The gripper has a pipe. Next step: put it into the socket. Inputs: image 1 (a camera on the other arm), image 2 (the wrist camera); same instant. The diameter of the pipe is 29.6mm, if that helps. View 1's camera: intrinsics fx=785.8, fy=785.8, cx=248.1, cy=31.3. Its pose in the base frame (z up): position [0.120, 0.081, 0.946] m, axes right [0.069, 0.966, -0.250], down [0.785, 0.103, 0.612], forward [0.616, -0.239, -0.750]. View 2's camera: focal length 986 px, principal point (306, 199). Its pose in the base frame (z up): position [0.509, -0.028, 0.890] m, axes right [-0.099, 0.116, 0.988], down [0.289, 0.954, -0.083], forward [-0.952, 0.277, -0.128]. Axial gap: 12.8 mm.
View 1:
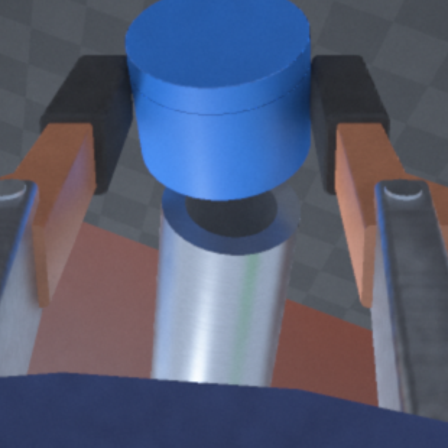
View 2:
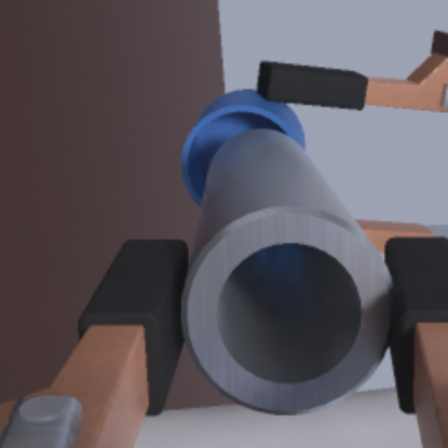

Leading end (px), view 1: (231, 203)
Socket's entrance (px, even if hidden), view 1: (226, 138)
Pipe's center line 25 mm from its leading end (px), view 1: (221, 286)
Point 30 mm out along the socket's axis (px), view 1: (234, 237)
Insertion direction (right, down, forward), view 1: [-0.05, -0.84, -0.55]
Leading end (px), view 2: (261, 182)
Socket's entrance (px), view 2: (242, 166)
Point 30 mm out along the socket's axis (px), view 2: (234, 195)
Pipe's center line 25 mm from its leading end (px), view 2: (264, 195)
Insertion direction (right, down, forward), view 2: [0.01, -0.28, 0.96]
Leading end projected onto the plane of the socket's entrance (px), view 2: (263, 170)
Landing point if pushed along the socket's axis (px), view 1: (227, 158)

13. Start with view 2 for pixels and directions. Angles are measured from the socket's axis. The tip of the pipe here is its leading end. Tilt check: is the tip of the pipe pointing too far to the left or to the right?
left

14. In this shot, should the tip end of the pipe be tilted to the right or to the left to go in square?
It should be tilted to the right.

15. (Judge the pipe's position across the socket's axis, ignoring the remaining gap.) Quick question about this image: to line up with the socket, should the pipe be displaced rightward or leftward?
It should be displaced leftward.

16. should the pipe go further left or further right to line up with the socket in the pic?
further left

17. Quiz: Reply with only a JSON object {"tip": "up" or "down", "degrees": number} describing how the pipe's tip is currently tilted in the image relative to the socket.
{"tip": "down", "degrees": 7.8}

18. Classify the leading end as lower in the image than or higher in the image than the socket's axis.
Lower

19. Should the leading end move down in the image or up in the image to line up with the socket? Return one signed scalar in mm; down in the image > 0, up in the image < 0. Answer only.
-1.3

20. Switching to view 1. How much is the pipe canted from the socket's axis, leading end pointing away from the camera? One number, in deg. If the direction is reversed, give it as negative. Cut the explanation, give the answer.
+3.0

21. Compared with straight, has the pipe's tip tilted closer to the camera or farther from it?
Farther from the camera.
